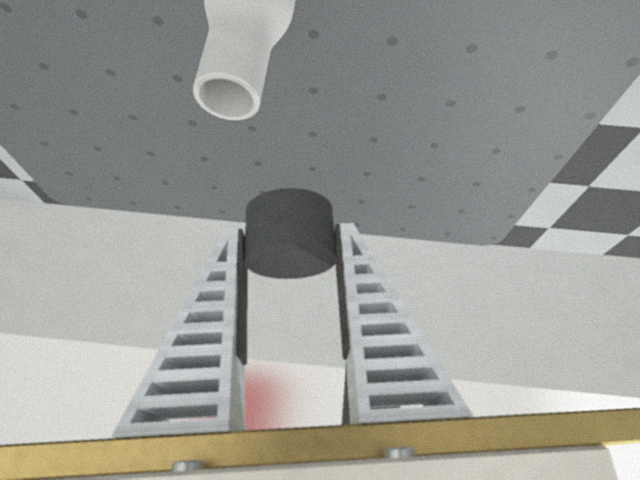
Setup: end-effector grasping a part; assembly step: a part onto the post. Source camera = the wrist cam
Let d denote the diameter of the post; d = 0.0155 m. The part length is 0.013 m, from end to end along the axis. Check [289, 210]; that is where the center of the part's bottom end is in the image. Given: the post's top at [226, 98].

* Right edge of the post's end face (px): [259, 106]
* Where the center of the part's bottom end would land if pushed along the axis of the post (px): [299, 139]

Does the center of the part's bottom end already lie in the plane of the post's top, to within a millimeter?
No
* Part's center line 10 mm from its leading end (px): [290, 248]

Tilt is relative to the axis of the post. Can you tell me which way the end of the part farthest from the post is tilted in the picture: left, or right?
Right

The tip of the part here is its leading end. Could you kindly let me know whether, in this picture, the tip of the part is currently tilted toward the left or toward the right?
The tip is tilted toward the left.
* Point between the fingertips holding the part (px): [290, 235]
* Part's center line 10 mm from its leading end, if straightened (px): [283, 248]
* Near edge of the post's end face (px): [228, 74]
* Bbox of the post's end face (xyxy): [192, 73, 259, 120]
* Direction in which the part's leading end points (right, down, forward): [-0.06, -0.90, 0.43]

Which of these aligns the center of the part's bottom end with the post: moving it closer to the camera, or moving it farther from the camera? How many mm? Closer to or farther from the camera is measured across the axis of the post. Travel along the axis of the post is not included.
9.1 mm closer

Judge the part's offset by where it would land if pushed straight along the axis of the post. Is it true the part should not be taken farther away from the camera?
Yes
